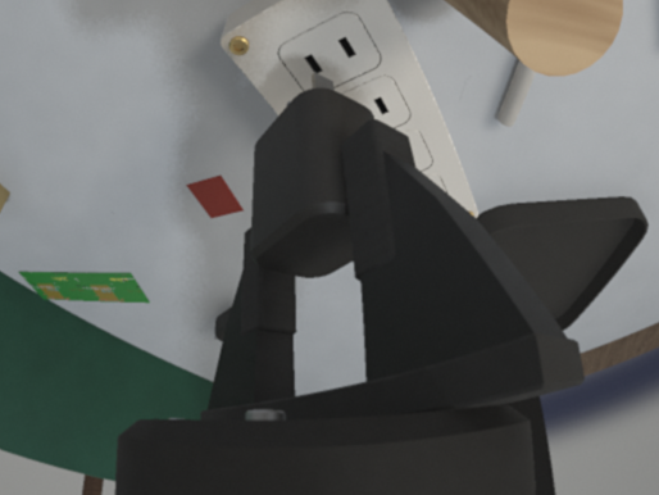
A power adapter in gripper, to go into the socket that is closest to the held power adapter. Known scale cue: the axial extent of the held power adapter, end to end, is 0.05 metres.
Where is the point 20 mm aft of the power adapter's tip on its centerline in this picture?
(313, 144)

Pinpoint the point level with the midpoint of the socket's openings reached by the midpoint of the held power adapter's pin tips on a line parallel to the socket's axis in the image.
(306, 54)

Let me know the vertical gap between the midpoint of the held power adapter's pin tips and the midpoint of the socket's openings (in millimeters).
23

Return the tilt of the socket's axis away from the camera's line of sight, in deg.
28

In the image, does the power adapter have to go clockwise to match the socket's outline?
Yes.

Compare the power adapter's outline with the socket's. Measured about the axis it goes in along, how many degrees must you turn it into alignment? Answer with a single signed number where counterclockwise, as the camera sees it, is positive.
-26 degrees

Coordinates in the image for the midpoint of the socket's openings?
(330, 55)

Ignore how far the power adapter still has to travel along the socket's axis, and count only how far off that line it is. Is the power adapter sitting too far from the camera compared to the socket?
No

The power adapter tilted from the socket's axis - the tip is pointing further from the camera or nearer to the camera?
Nearer

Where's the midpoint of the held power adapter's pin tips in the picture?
(309, 91)
